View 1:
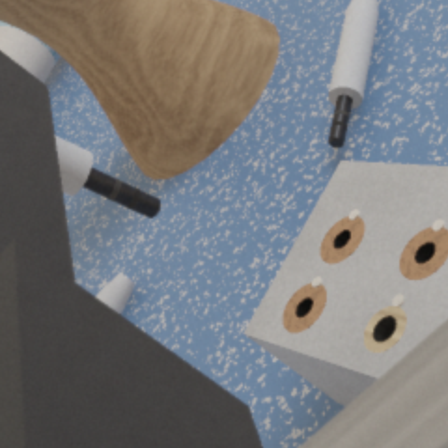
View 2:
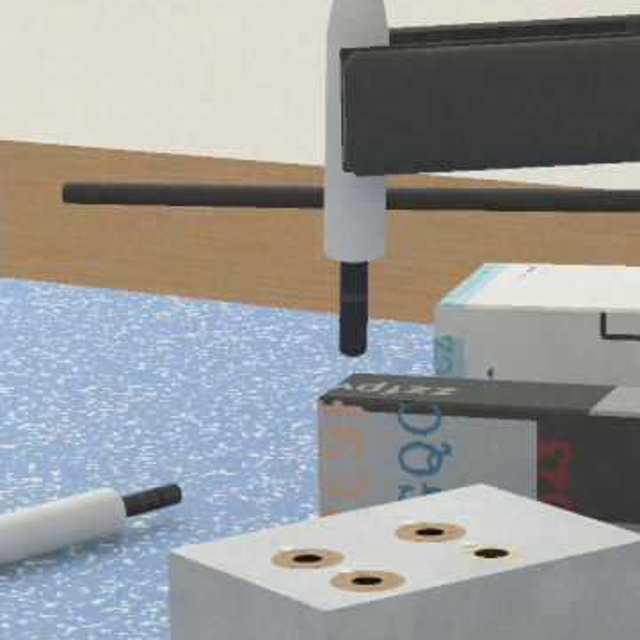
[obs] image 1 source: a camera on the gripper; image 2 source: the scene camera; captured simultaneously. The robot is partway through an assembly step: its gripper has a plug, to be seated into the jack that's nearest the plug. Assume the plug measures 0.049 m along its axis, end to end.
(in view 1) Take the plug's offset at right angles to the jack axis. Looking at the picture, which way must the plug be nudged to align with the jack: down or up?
Up
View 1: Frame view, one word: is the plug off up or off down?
down
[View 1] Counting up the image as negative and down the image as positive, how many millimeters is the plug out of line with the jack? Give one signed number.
+1.8 mm
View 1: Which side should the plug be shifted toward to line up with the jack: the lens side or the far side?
the lens side
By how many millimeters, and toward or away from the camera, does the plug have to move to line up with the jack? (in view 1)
2.1 mm toward the camera.
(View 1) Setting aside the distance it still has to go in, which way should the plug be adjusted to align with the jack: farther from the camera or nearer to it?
Nearer
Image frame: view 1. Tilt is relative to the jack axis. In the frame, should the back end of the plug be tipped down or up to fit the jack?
up
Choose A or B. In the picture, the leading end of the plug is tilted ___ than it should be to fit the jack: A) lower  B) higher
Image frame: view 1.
B
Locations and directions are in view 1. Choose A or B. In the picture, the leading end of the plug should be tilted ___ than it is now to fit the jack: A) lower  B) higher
A
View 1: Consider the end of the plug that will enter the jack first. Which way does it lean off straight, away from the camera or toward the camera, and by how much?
Toward the camera, 3°
